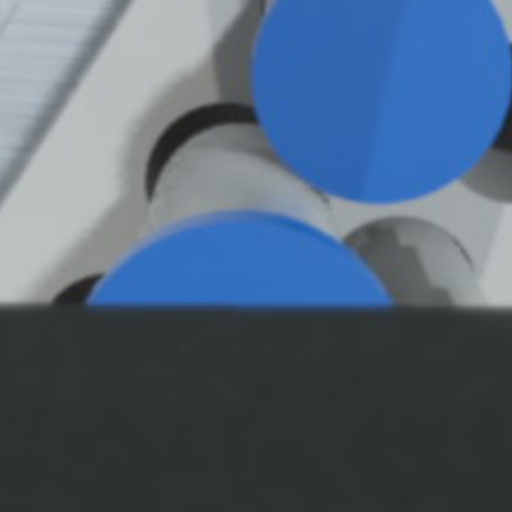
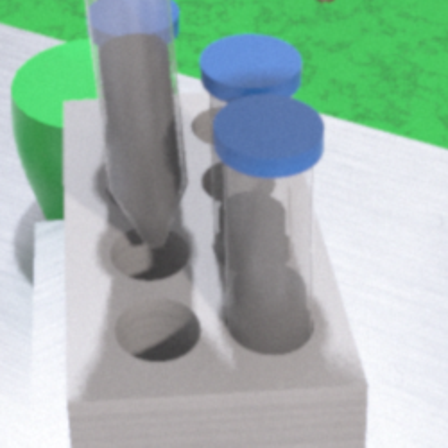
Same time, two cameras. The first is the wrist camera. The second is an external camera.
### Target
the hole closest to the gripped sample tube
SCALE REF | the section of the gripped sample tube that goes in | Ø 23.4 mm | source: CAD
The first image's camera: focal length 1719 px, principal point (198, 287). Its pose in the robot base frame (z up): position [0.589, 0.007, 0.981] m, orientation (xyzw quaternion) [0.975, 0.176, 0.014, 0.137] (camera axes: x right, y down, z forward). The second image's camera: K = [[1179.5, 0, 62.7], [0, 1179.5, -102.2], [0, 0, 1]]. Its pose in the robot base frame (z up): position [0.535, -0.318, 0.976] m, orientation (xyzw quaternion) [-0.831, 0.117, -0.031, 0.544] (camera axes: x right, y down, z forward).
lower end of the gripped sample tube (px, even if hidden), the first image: (240, 188)
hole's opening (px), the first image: (225, 182)
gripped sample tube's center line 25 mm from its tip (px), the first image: (239, 214)
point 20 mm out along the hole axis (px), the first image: (224, 213)
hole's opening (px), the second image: (149, 252)
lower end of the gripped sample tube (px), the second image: (155, 241)
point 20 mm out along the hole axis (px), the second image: (146, 199)
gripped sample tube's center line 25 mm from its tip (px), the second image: (147, 171)
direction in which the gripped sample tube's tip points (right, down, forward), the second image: [0.12, 0.93, 0.35]
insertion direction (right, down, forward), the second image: [0.08, 0.91, 0.41]
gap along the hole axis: 3.2 mm
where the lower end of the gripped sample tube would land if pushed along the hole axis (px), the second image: (155, 250)
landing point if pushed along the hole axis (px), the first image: (239, 183)

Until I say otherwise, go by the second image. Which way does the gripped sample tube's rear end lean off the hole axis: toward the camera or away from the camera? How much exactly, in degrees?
4° away

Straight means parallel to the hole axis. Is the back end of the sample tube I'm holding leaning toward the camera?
No.

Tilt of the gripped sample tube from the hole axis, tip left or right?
right

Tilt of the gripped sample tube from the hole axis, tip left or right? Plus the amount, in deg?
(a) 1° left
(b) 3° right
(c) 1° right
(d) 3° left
b

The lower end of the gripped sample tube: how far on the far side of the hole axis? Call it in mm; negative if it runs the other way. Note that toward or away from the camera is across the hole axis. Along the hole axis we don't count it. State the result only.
1.1

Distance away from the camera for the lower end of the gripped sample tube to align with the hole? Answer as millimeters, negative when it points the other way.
-1.1
